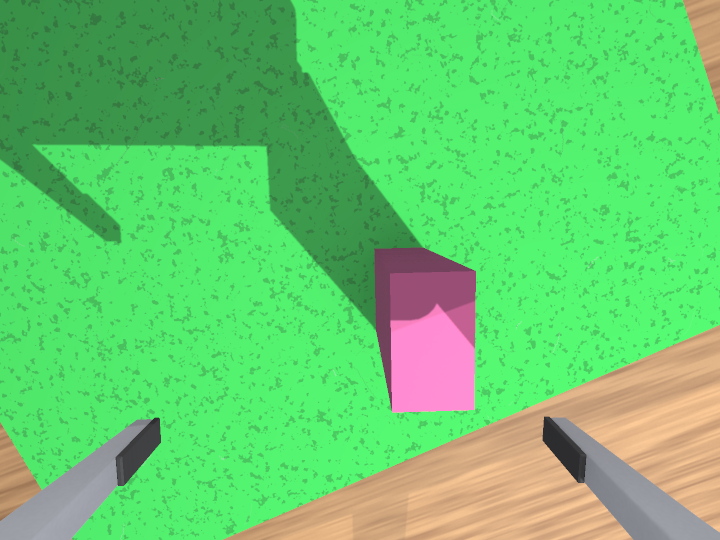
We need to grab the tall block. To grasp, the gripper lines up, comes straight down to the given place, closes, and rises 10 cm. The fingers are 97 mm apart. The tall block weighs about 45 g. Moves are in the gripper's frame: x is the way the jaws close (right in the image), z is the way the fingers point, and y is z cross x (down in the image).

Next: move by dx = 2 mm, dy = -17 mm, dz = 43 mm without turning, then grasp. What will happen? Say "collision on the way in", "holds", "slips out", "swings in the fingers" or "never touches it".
holds

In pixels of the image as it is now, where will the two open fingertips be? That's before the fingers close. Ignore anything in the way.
[220, 320] and [496, 320]

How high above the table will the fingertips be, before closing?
26 mm

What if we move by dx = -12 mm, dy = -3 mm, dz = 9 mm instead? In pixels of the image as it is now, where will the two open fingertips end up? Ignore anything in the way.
[129, 403] and [483, 402]

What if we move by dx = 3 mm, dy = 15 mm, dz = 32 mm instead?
[218, 421] and [506, 420]

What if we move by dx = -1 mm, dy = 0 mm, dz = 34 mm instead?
[205, 377] and [493, 376]

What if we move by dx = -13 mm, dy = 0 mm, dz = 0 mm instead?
[109, 429] and [492, 428]

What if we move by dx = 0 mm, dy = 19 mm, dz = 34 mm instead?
[210, 431] and [494, 429]

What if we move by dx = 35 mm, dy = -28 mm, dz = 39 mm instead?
[314, 293] and [596, 293]

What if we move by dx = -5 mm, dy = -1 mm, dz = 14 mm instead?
[165, 401] and [501, 400]
